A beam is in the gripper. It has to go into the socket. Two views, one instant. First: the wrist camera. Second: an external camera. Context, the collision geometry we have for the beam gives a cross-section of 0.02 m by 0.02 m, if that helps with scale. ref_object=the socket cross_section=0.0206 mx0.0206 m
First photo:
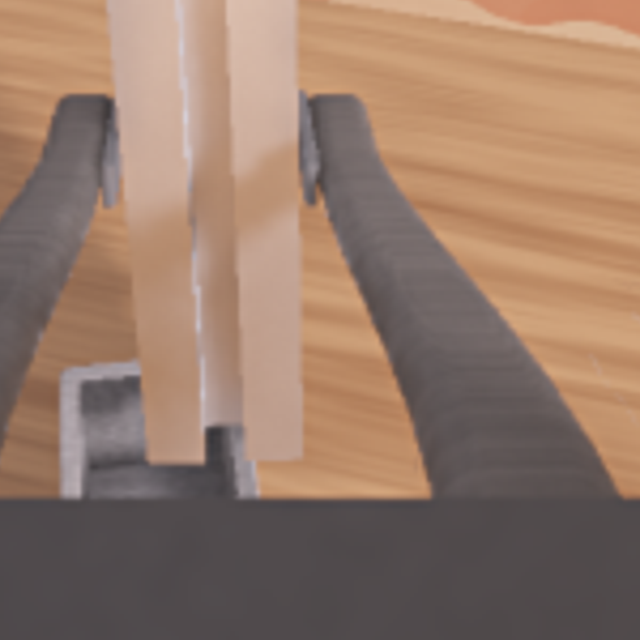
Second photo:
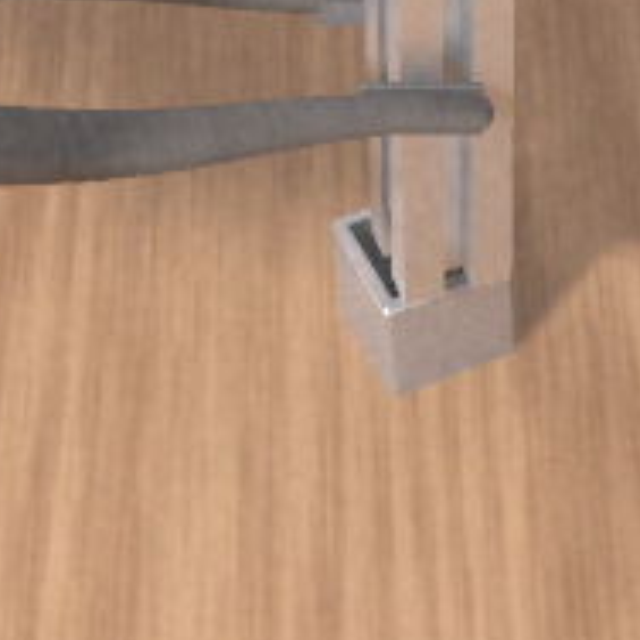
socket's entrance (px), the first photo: (155, 436)
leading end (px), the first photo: (225, 398)
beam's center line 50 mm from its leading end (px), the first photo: (210, 104)
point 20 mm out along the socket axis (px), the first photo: (148, 337)
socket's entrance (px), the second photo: (420, 243)
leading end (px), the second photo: (440, 253)
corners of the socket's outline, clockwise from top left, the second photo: (347, 225), (448, 188), (495, 260), (392, 299)
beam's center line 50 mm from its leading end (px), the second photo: (439, 44)
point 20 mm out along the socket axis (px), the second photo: (415, 166)
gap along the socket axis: 6.5 mm
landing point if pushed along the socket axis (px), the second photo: (442, 278)
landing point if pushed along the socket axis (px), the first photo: (226, 429)
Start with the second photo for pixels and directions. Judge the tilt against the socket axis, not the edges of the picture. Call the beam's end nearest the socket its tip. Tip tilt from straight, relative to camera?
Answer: 1.7° toward the camera.
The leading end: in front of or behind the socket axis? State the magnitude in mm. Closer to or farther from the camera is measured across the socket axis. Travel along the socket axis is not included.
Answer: in front, 9.2 mm
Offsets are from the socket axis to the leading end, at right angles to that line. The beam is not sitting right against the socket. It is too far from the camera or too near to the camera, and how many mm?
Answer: Too near to the camera, by 9.2 mm.
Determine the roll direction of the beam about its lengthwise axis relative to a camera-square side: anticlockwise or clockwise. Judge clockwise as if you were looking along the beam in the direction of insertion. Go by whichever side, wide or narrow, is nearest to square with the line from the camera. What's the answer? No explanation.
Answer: anticlockwise
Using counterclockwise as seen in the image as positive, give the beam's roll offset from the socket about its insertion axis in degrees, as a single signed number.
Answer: -6.2
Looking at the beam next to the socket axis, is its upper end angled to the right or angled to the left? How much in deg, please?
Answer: right, 2.5 deg
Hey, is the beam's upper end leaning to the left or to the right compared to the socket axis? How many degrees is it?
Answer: right, 2.5 deg
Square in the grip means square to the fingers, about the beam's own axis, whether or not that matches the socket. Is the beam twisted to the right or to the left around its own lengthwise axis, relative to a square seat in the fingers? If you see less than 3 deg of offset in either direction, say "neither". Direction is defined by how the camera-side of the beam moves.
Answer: neither
